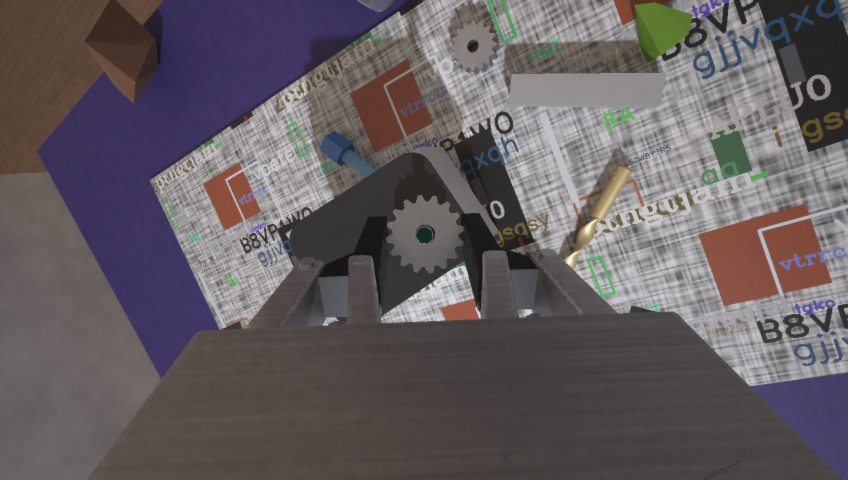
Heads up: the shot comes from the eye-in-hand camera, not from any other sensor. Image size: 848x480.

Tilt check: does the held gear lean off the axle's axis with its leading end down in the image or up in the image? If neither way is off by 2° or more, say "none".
none
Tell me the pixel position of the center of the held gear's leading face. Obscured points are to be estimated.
x=424, y=235
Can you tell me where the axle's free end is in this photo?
x=424, y=235
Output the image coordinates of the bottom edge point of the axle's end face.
x=424, y=243
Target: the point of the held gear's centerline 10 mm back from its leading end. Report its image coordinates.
x=425, y=234
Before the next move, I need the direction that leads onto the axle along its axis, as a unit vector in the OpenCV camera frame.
[-0.03, 0.03, 1.00]
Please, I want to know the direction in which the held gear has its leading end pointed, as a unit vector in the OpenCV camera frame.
[-0.04, 0.04, 1.00]
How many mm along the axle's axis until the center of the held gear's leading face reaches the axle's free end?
Unclear when looking along the axis: roughly 0 to 7 mm. A side view would help.
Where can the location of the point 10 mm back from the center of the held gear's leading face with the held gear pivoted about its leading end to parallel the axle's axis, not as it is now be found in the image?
x=424, y=234
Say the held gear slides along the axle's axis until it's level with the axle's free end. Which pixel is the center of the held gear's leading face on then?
x=424, y=235
